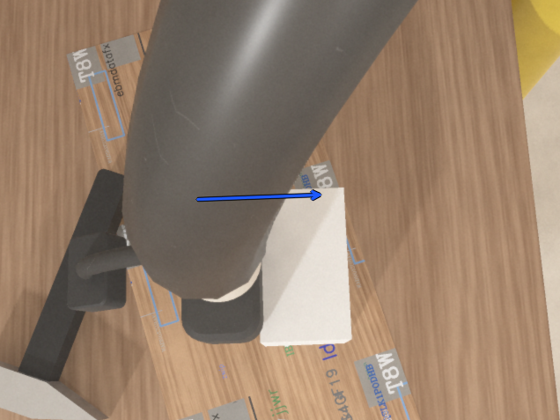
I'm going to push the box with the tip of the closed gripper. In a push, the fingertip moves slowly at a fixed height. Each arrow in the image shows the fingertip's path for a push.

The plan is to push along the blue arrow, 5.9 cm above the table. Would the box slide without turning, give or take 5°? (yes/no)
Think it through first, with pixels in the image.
The push goes from [197, 199] to [319, 194].
In the image, it goes mostly right.
The center of mass is at [302, 270].
The push's line passes above the center of mass.
Pushing right, above the center of mass, turns it clockwise.
Answer: no
